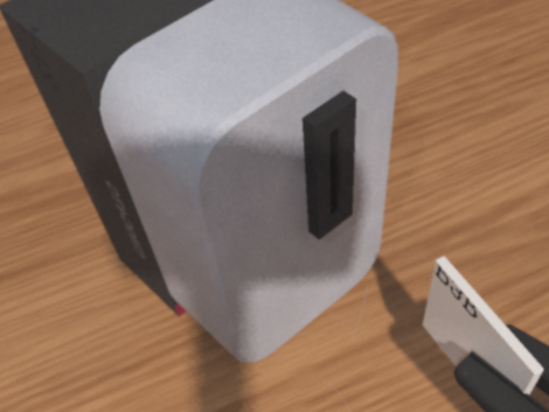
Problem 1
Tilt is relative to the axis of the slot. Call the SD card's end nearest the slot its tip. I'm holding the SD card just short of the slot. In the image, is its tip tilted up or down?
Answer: Up

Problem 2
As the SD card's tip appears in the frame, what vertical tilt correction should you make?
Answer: Tip tilted down

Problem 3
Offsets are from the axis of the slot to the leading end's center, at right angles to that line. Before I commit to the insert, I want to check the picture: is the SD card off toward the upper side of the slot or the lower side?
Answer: It's off toward the lower side in the picture.

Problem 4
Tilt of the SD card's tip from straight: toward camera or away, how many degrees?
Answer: Away, 9°

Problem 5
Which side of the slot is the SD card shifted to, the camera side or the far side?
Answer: The far side, 10.2 mm.

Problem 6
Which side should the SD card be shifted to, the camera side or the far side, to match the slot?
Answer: The camera side, 10.2 mm.

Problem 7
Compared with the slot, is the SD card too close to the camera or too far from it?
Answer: Too far
